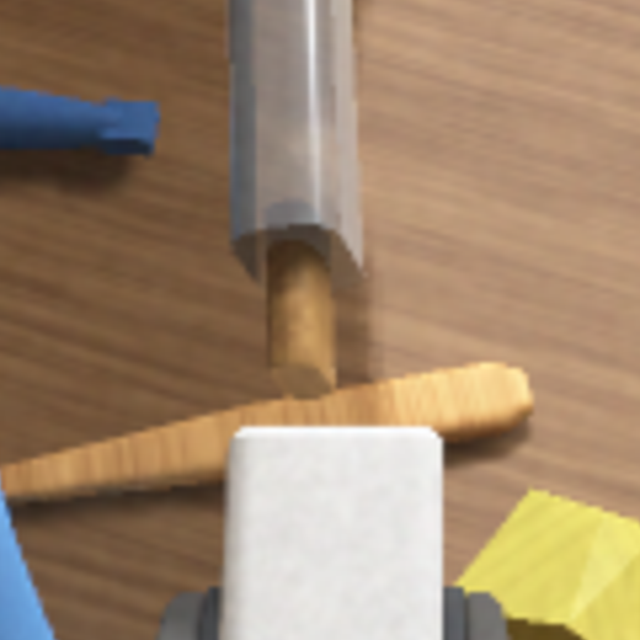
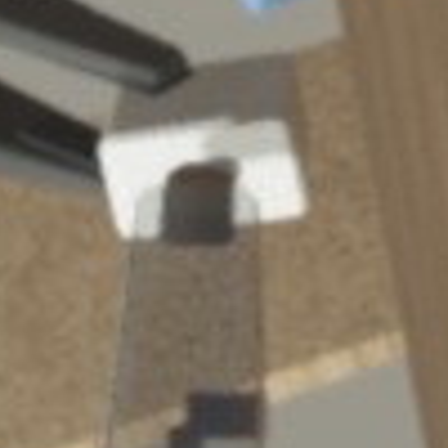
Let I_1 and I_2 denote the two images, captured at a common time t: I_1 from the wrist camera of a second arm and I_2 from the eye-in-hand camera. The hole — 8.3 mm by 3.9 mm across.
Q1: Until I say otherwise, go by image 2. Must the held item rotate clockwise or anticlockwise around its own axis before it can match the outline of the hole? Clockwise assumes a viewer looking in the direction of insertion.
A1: Anticlockwise
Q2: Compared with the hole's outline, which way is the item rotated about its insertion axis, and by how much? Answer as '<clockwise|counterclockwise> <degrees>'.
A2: clockwise 11
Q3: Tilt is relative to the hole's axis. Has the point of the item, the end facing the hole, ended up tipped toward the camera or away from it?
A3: Away from it
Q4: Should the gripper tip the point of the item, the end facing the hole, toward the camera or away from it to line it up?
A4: Toward the camera
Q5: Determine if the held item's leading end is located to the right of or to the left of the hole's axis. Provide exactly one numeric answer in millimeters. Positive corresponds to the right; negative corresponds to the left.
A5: -0.7
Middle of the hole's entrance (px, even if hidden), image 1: (334, 464)
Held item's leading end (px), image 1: (302, 382)
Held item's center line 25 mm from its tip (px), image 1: (292, 54)
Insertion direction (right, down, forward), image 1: [0.00, 0.87, -0.49]
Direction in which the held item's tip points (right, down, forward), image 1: [0.06, 0.83, -0.55]
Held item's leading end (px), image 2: (199, 181)
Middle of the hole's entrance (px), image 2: (207, 174)
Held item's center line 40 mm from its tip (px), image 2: (188, 382)
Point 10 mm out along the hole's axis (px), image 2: (199, 221)
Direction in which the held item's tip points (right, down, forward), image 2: [0.01, -0.26, 0.97]
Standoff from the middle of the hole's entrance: 5.5 mm
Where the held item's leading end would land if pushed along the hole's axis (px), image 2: (203, 156)
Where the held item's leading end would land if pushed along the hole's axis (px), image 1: (299, 464)
